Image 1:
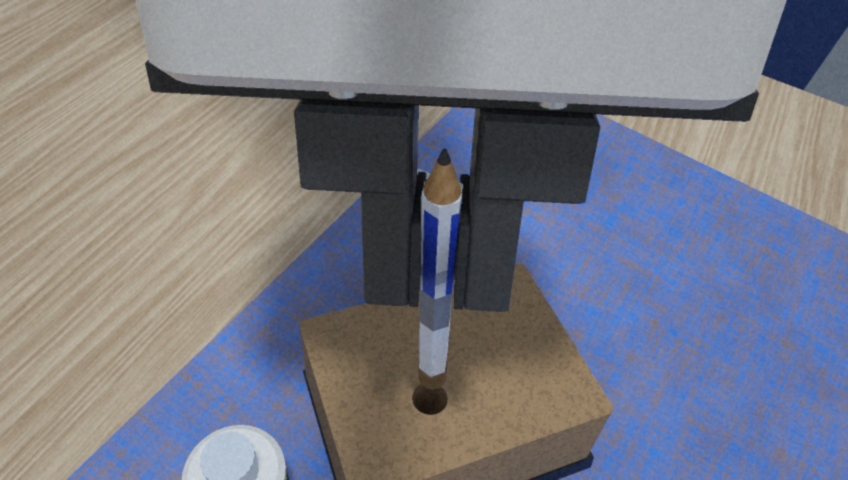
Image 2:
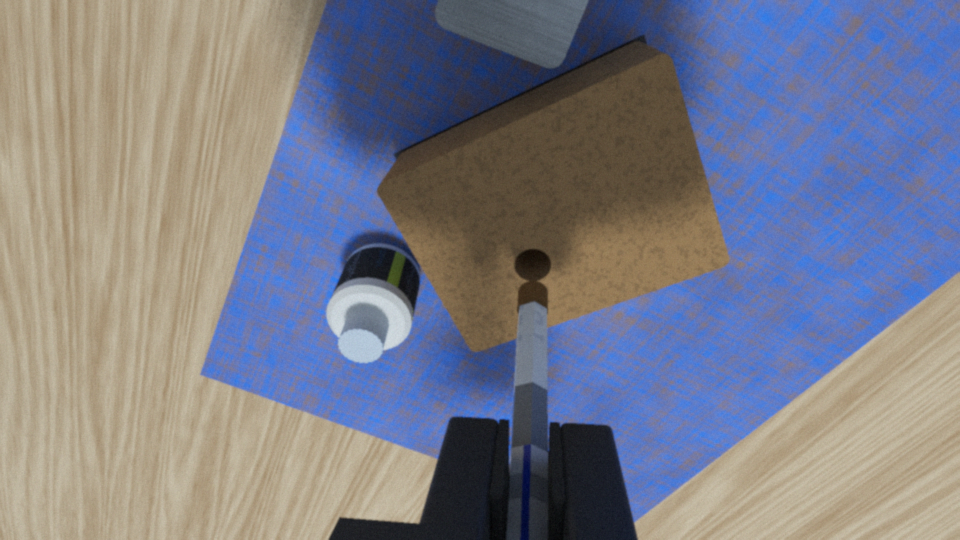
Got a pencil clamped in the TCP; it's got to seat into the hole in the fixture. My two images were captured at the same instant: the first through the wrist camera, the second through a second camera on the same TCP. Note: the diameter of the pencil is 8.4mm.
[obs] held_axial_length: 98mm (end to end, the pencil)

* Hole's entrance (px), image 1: (429, 398)
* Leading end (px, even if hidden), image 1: (432, 377)
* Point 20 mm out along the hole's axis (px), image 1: (434, 364)
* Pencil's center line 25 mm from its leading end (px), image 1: (434, 339)
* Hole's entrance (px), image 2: (532, 265)
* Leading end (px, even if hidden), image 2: (533, 290)
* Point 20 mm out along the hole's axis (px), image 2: (534, 299)
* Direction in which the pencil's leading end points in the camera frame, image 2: [0.10, -0.60, 0.80]
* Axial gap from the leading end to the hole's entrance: 13.8 mm
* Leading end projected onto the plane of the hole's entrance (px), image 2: (531, 267)
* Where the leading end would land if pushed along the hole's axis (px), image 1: (429, 400)
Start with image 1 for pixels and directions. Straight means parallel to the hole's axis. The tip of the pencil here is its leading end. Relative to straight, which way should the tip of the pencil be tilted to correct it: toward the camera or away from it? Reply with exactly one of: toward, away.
toward
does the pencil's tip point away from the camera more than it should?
yes
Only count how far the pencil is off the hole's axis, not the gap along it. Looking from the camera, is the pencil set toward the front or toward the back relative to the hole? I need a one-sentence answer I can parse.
It is set toward the front.
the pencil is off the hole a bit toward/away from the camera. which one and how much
toward, 0.7 mm
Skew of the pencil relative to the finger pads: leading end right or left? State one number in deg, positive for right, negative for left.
0.0
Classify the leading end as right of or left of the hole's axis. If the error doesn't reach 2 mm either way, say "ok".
ok
